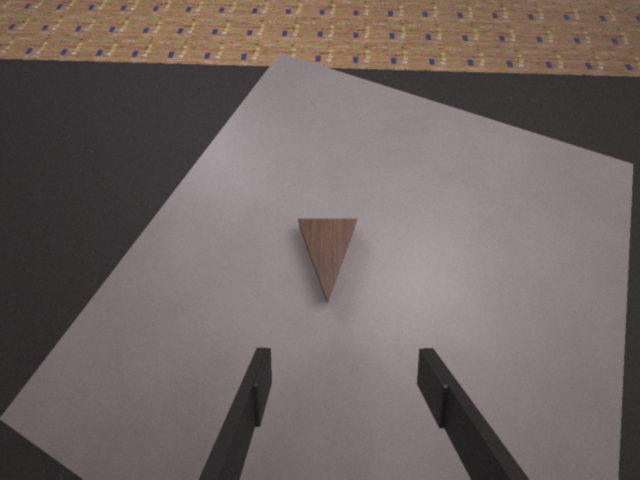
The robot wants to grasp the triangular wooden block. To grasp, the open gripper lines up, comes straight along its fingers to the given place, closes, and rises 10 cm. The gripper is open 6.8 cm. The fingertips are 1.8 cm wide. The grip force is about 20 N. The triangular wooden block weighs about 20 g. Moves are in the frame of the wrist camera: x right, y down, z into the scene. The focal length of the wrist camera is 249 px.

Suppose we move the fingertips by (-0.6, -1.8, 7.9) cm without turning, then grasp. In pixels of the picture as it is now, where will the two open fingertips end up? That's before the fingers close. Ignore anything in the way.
(283, 291) and (370, 291)

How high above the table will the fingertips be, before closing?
0.9 cm

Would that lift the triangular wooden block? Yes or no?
Yes

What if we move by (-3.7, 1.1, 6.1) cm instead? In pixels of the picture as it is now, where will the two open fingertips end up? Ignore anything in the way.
(235, 337) and (331, 337)

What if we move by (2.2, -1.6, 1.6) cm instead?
(317, 319) and (446, 320)
